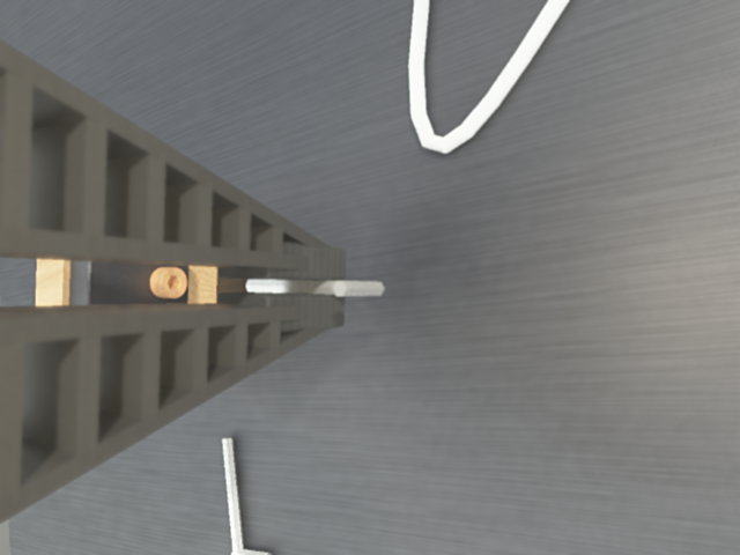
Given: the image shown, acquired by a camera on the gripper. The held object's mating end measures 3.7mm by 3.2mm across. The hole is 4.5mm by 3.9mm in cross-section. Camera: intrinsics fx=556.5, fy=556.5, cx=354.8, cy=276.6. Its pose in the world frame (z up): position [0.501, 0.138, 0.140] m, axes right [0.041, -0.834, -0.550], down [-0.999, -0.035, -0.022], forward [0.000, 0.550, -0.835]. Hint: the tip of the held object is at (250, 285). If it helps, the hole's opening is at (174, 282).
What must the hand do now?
It's lined up and straight, so push it straight in.
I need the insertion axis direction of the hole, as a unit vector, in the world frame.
[-0.02, 1.00, 0.00]
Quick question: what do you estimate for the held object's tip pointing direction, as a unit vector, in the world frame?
[-0.02, 1.00, 0.00]
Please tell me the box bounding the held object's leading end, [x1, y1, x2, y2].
[245, 279, 254, 291]
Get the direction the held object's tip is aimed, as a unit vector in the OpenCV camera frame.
[-0.84, -0.01, 0.55]
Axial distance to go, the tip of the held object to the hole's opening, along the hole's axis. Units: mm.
30.9 mm
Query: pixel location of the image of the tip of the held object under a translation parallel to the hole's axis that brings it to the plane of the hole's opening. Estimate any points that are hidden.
(174, 282)
